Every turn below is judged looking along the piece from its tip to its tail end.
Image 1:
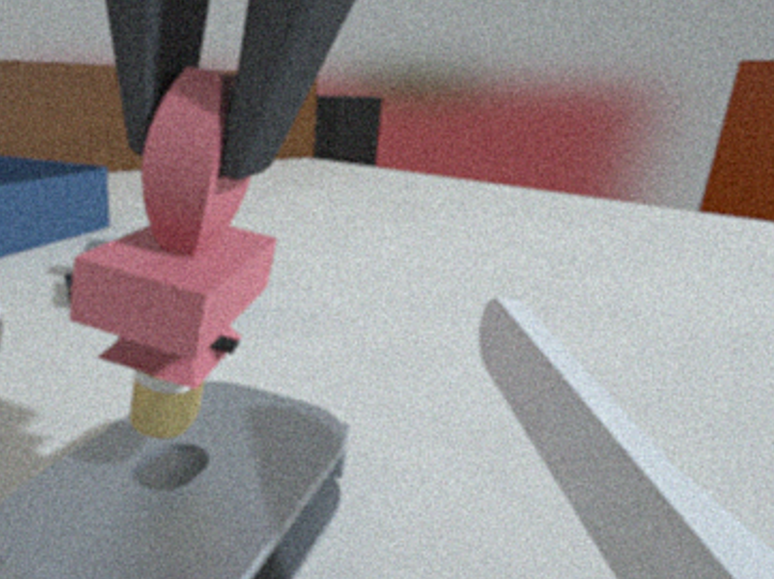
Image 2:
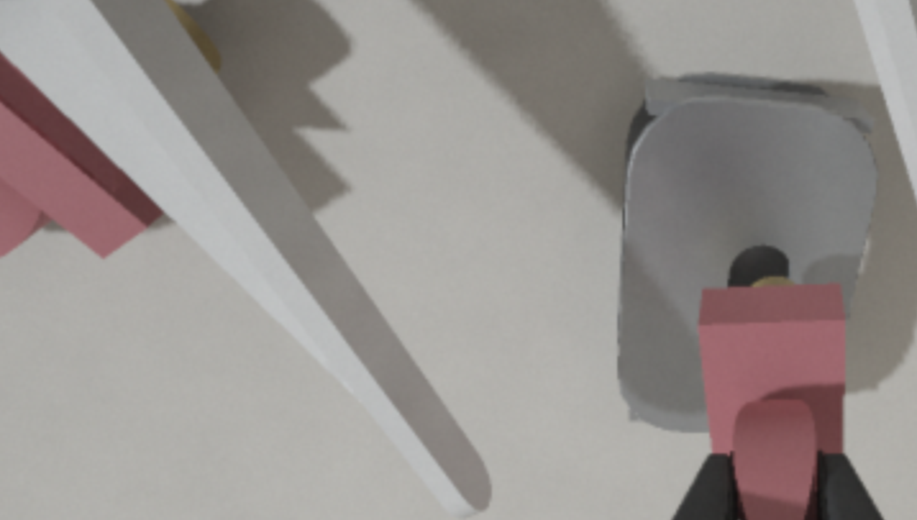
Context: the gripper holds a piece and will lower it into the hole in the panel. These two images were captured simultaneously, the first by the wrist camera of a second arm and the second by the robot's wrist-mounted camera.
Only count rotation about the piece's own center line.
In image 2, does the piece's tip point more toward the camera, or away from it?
Away
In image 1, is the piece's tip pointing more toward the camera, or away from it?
Away
